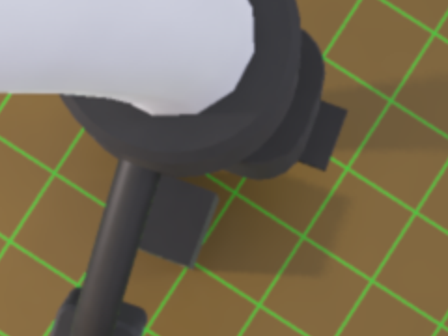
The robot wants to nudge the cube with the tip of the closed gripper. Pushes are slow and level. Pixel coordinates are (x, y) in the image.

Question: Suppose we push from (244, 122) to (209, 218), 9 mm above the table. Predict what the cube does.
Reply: It slides, and turns clockwise by about 20° (seen from above).
